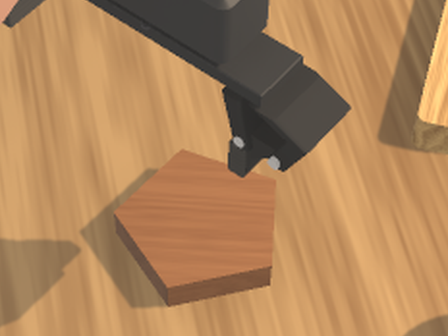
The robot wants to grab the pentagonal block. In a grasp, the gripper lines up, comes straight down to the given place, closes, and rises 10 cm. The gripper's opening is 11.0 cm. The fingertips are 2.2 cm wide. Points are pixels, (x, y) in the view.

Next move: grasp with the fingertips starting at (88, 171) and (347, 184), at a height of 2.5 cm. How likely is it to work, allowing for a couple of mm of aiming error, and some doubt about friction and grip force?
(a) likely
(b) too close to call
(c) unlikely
c
